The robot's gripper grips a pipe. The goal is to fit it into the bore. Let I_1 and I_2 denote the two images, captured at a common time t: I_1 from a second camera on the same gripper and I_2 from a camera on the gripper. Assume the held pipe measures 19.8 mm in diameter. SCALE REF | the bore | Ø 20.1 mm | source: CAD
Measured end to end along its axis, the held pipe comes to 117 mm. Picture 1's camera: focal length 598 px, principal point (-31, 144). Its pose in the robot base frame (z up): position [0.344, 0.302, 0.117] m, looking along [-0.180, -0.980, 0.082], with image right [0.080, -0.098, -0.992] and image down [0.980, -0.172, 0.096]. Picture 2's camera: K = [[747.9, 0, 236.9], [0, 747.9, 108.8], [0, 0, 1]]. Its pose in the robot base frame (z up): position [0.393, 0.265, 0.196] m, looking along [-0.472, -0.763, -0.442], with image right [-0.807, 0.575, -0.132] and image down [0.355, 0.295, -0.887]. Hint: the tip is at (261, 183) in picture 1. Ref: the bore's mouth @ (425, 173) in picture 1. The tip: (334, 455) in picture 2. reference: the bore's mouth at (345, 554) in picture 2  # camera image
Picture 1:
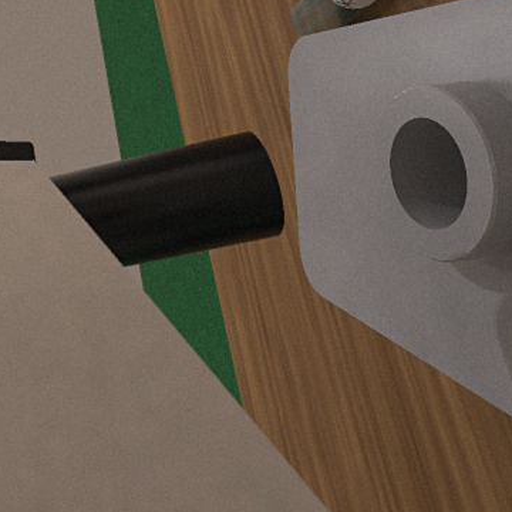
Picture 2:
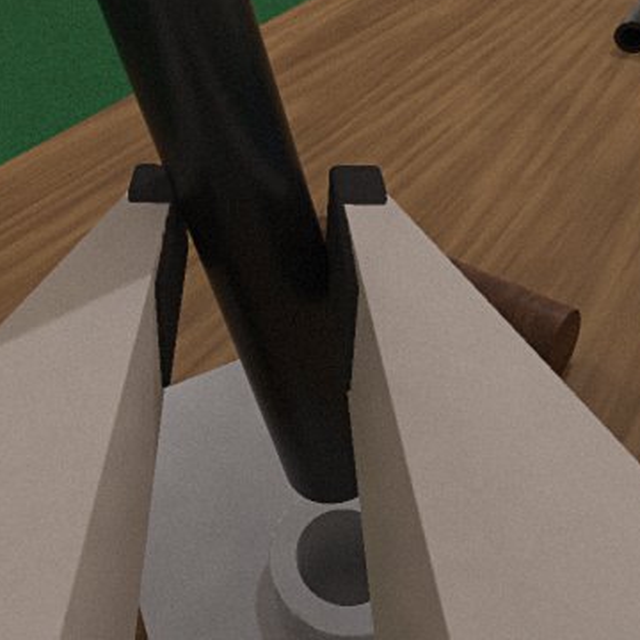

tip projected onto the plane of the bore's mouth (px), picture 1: (420, 169)
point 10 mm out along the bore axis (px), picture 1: (366, 178)
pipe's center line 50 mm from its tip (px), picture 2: (261, 246)

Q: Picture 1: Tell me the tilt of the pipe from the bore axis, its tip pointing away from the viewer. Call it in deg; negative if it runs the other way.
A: -5

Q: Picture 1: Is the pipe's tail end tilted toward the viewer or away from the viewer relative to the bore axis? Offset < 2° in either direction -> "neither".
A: away

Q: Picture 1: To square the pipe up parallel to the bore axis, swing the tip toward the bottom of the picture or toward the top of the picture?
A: down

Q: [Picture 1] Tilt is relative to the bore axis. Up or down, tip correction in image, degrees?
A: Down 8°

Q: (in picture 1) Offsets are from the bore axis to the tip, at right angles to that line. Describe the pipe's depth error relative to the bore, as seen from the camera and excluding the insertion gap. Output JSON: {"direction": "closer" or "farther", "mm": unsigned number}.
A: {"direction": "farther", "mm": 1.2}

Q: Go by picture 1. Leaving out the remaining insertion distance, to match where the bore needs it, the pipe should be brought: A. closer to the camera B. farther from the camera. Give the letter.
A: A
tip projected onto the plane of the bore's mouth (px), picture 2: (344, 547)
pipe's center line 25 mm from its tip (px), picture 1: (125, 212)
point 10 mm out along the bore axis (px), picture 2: (341, 523)
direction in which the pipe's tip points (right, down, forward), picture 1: [0.96, -0.23, -0.16]
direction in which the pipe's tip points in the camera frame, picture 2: [0.29, 0.86, 0.42]
